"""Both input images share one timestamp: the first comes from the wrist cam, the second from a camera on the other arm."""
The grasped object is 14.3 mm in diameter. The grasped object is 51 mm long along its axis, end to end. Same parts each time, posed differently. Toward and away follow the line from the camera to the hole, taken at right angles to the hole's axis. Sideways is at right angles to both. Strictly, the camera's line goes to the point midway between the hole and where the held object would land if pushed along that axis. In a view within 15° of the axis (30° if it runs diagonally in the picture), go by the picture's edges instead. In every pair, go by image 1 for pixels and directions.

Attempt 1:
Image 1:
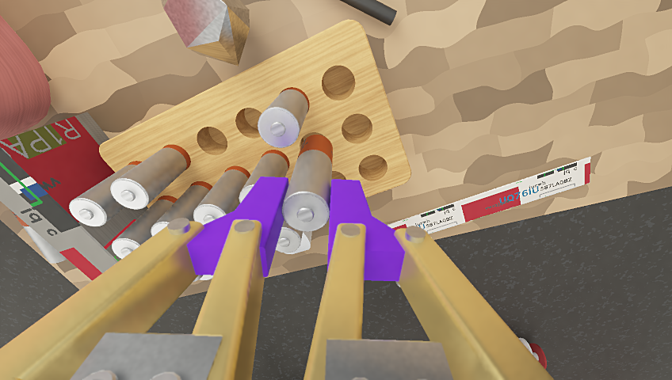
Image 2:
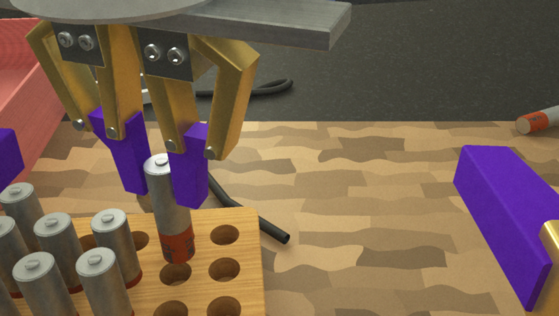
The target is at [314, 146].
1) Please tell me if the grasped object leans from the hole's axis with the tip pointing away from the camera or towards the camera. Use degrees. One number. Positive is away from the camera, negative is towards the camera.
0
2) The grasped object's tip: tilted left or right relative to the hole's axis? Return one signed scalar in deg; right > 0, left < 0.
0
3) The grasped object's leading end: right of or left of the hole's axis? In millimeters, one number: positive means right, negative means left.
1.4
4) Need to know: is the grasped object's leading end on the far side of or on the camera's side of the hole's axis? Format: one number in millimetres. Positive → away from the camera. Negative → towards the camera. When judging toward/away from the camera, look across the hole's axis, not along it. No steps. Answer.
-3.4
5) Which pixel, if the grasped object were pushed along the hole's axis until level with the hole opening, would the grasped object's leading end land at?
[318, 140]
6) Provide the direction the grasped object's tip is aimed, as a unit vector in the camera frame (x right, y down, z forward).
[0.01, -0.50, 0.87]

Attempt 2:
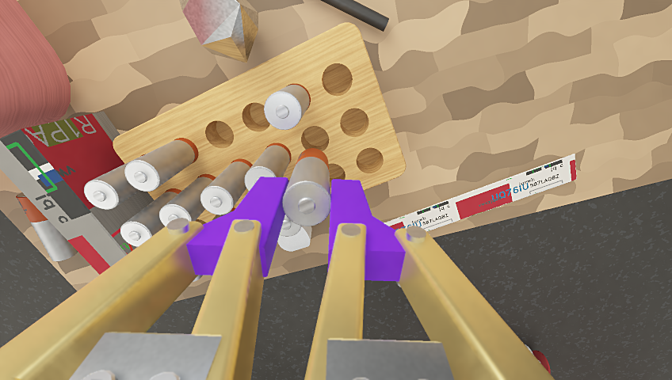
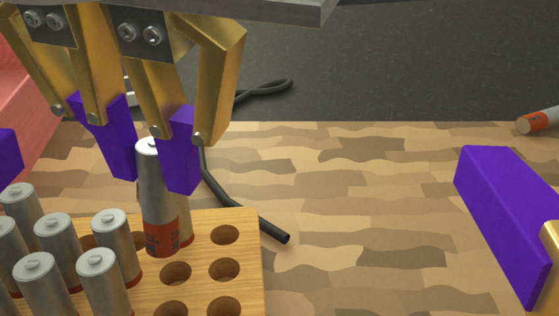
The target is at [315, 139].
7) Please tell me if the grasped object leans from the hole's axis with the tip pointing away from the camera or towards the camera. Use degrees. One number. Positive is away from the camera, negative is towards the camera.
6
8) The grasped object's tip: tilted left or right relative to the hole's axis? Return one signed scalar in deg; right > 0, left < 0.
-1
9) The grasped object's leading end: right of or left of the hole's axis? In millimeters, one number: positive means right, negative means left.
1.8
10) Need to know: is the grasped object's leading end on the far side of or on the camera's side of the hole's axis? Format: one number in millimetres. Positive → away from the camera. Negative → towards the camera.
4.7
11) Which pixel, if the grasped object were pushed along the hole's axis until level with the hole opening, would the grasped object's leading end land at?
[316, 149]
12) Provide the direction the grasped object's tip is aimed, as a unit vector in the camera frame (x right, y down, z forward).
[-0.04, -0.33, 0.94]

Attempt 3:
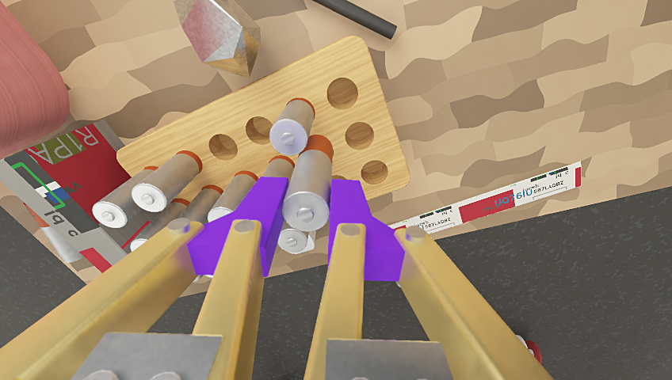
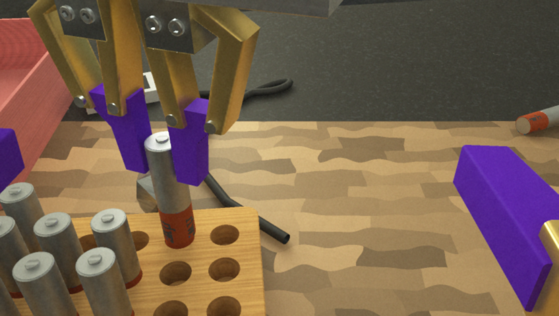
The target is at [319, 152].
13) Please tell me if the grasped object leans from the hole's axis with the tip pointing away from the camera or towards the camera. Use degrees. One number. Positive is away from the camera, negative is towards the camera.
0
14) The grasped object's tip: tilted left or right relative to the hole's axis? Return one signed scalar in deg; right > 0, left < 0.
0
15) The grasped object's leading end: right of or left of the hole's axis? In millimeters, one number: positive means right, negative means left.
-1.4
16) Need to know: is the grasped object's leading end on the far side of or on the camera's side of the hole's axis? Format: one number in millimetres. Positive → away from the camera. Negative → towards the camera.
-8.7
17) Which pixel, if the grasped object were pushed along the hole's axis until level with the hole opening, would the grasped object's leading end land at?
[319, 136]
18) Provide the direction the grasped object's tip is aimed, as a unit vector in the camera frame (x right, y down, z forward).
[0.01, -0.50, 0.87]

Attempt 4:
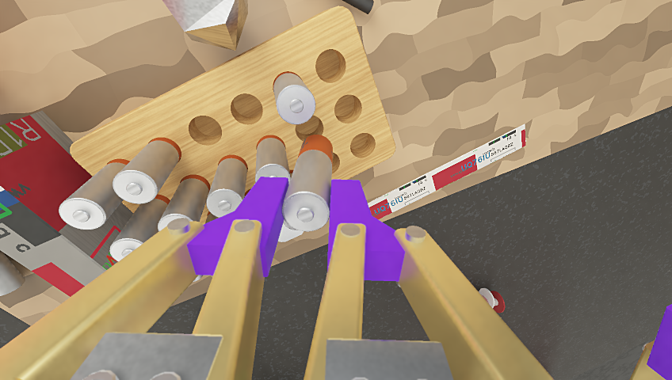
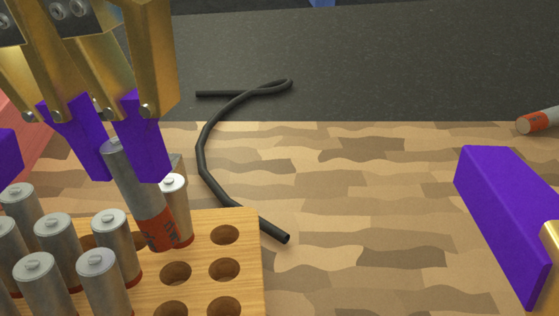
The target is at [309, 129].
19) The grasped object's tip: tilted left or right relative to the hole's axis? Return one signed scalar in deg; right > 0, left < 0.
12
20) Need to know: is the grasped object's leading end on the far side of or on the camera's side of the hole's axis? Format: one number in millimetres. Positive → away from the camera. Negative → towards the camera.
2.2
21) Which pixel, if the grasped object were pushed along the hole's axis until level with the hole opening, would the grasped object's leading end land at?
[309, 133]
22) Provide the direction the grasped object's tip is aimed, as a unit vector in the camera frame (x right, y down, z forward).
[0.01, -0.50, 0.87]

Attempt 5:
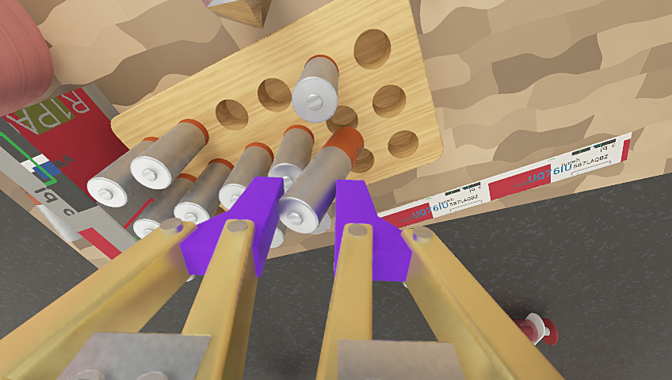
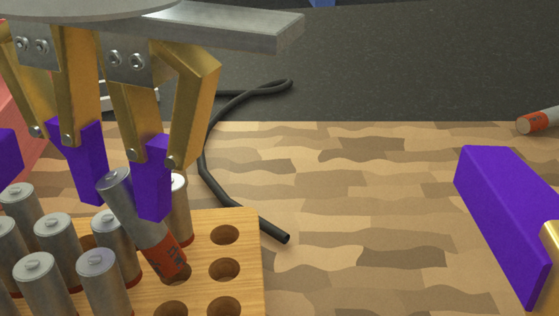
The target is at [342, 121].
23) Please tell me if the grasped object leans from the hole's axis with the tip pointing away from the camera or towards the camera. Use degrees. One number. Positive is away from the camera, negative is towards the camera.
-2
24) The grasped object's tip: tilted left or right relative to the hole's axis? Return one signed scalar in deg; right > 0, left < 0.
20
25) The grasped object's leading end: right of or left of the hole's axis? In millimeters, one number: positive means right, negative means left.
2.5
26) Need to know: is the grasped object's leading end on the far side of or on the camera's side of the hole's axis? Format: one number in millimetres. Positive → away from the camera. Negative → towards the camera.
4.9
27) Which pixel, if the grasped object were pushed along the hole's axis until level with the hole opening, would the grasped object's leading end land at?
[347, 131]
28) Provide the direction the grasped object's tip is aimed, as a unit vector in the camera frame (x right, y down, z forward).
[0.35, -0.58, 0.74]

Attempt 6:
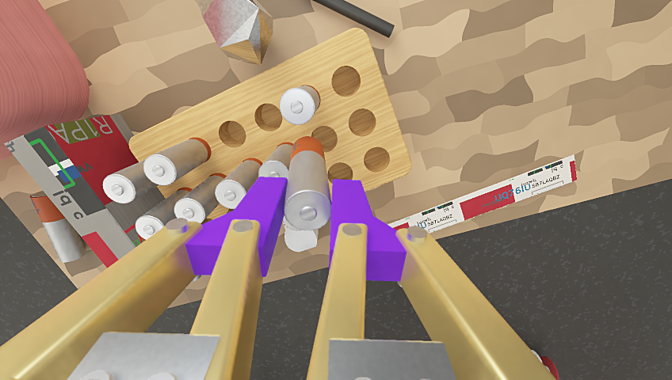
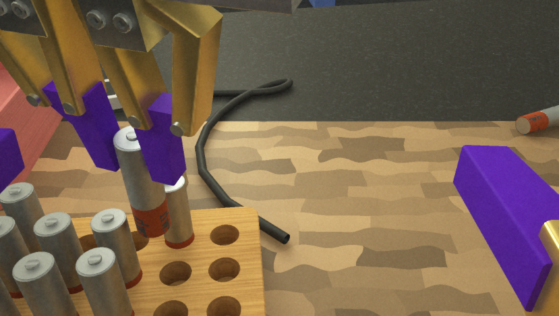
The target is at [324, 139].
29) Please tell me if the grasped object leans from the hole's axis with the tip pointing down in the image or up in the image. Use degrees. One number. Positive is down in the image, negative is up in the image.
-7
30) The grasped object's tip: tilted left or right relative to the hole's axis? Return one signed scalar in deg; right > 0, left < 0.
-5
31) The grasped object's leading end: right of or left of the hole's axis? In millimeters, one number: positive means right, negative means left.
-6.1
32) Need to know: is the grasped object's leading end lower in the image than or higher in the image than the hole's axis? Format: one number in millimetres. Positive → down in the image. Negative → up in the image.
-0.5
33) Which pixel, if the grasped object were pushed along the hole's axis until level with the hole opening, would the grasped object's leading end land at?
[312, 138]
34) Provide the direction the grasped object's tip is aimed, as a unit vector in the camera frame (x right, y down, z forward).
[-0.09, -0.48, 0.87]
